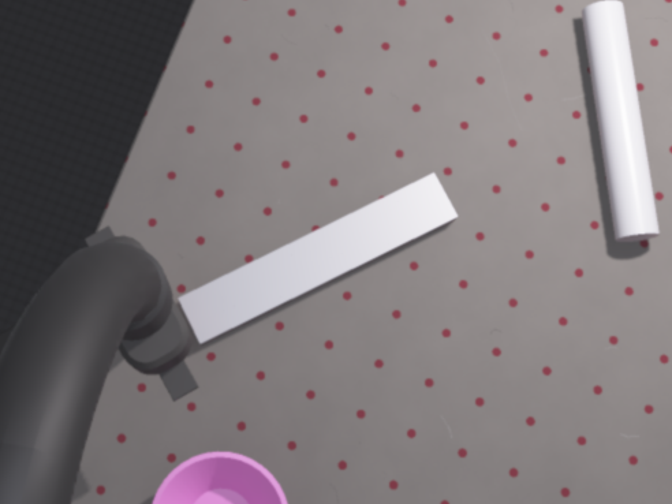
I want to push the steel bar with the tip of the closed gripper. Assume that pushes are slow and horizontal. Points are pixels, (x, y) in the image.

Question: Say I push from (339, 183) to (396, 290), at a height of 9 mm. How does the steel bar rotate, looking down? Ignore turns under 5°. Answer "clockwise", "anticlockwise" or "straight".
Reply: clockwise
